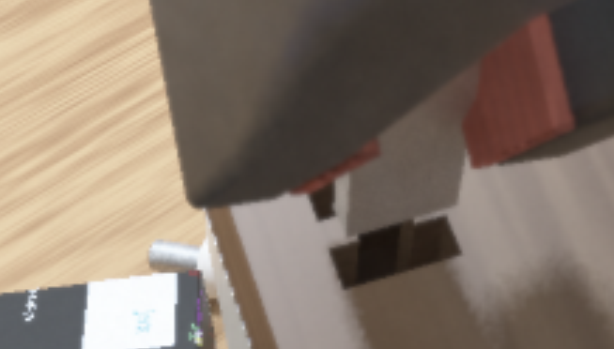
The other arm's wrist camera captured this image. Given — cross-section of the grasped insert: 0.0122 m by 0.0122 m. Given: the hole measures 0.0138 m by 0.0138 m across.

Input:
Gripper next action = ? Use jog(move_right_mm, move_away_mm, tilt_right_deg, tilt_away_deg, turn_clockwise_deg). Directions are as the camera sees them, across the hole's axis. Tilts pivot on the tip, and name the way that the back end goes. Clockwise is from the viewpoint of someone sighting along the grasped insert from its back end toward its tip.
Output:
jog(0.5, 0.2, 0, 0, 0)

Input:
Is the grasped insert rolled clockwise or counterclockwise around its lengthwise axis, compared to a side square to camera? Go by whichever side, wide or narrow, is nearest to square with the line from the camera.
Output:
Counterclockwise

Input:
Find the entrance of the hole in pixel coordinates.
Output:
[381, 218]

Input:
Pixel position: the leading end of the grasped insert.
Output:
[381, 172]

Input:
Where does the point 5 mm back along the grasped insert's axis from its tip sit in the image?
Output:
[383, 148]

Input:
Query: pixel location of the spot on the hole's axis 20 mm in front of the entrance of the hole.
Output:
[391, 124]

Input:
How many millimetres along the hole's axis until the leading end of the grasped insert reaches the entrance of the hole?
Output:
11 mm

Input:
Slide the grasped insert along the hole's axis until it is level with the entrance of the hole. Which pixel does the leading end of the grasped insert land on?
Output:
[376, 219]

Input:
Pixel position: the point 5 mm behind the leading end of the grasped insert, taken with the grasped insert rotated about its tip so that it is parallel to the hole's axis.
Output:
[383, 148]
